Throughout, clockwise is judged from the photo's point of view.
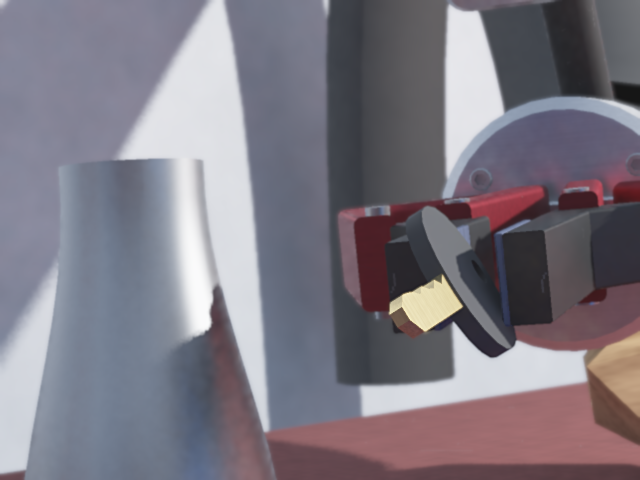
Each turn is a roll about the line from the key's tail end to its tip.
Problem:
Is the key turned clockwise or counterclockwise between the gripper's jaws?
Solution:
counterclockwise
